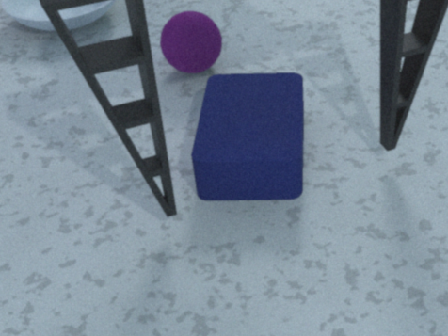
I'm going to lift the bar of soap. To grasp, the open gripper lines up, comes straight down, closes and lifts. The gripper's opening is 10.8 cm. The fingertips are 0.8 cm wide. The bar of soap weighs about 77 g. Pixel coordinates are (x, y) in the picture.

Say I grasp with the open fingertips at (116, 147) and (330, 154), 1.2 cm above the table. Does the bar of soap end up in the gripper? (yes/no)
yes
